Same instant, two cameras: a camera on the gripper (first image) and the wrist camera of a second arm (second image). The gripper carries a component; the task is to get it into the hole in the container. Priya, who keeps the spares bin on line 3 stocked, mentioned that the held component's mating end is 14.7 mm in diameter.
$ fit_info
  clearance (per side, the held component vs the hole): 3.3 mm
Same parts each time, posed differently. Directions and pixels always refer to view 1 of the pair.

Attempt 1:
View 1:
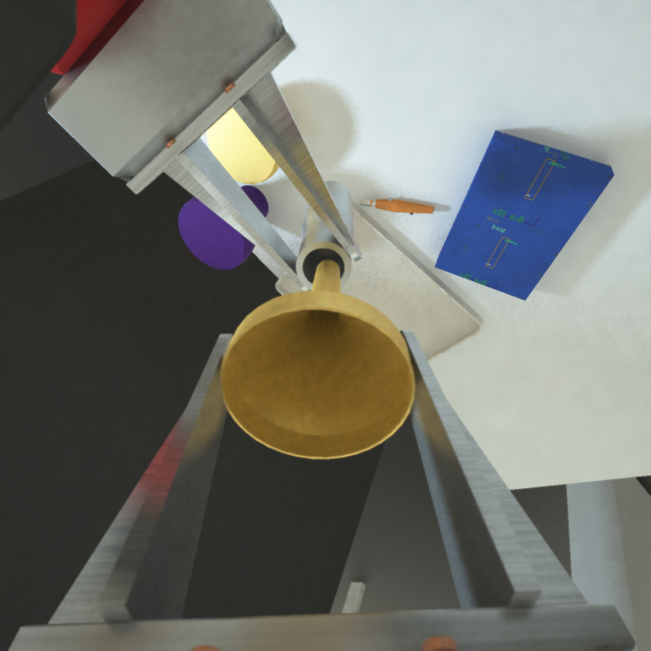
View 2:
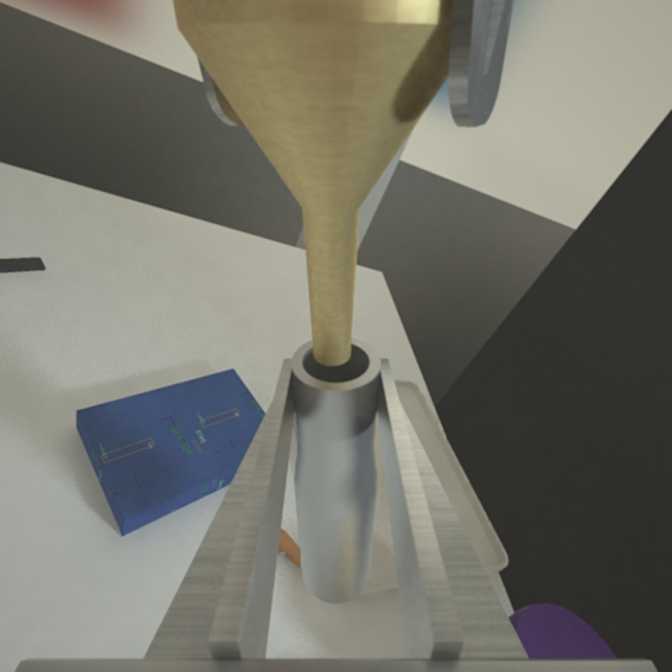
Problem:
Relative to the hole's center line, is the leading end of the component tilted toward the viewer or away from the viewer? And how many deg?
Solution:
0°

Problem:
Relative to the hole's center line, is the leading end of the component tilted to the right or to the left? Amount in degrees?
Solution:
0°
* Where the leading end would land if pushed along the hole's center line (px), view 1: [328, 270]
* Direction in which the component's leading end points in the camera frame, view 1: [0.04, -0.52, 0.85]

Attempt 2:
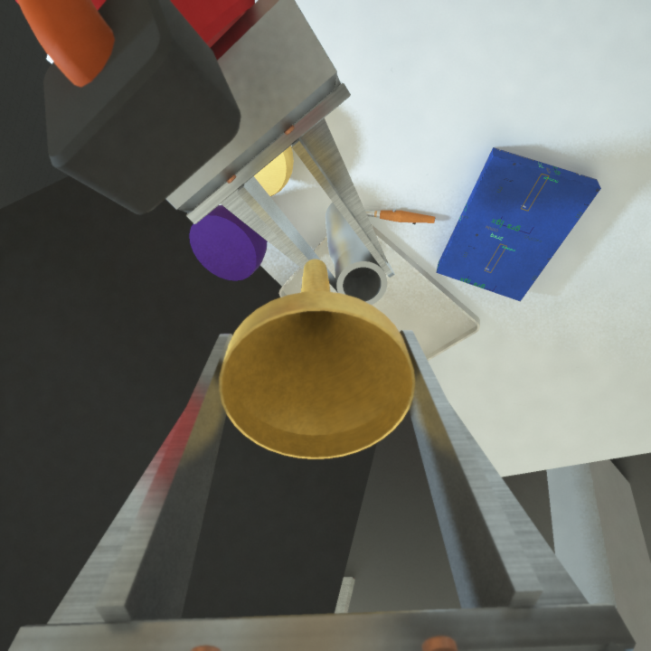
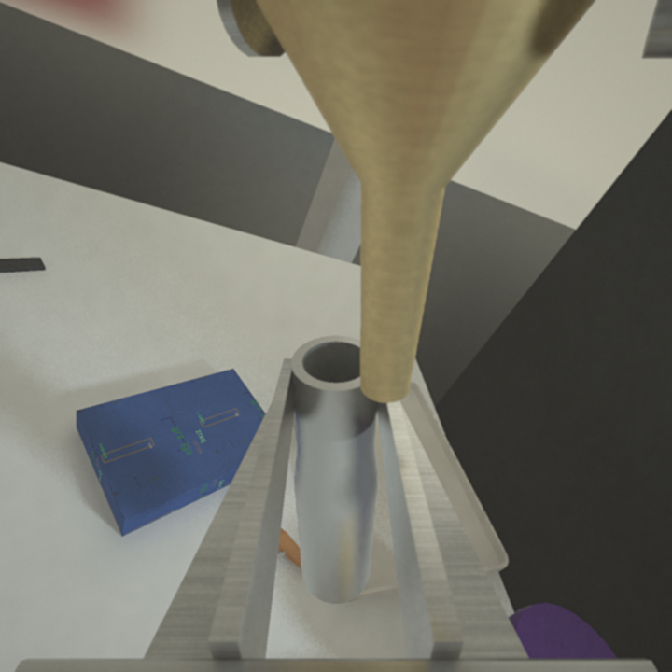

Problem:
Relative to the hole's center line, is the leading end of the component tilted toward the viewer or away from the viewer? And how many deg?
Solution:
0°

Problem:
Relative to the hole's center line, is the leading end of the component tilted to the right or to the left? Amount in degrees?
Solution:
0°
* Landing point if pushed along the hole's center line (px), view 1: [315, 259]
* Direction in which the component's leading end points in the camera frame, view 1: [-0.03, -0.52, 0.85]

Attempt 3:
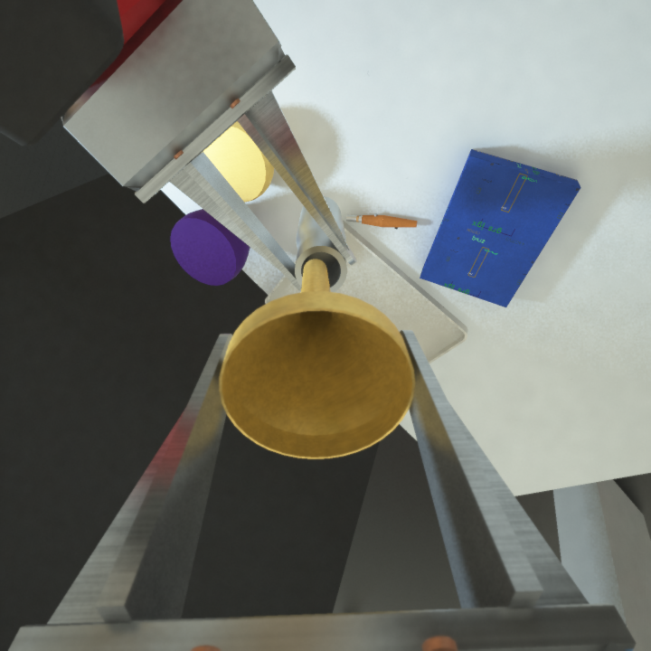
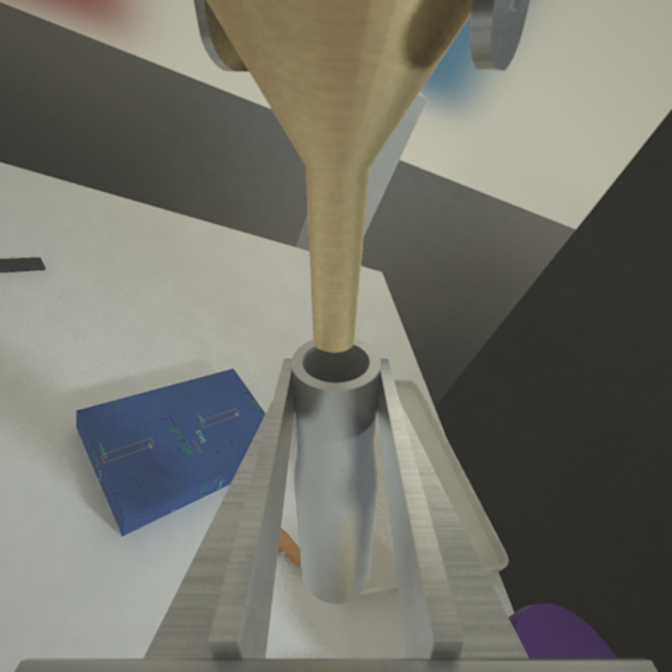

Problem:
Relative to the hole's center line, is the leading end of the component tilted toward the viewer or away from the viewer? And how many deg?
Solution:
4° toward

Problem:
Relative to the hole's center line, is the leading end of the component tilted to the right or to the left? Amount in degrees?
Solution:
1° left
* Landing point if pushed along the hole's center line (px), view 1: [315, 262]
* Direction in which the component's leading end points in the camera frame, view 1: [-0.03, -0.52, 0.85]

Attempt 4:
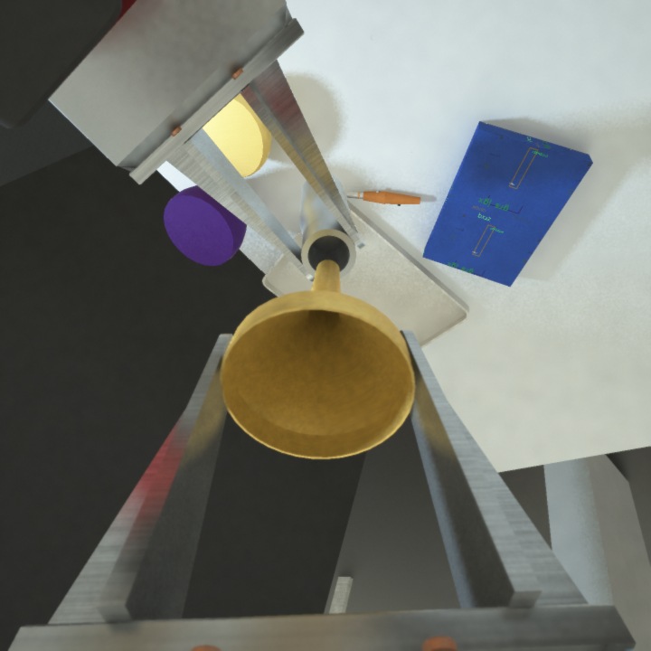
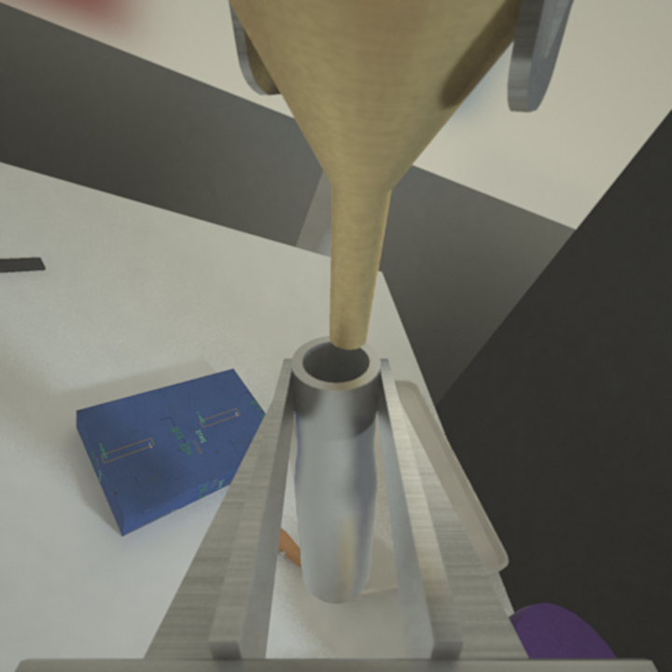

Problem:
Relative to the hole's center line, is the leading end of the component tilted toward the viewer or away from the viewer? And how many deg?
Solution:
1° away

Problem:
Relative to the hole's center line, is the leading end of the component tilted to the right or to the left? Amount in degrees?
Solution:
4° right
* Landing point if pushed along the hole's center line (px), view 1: [327, 266]
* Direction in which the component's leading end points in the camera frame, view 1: [0.04, -0.52, 0.85]
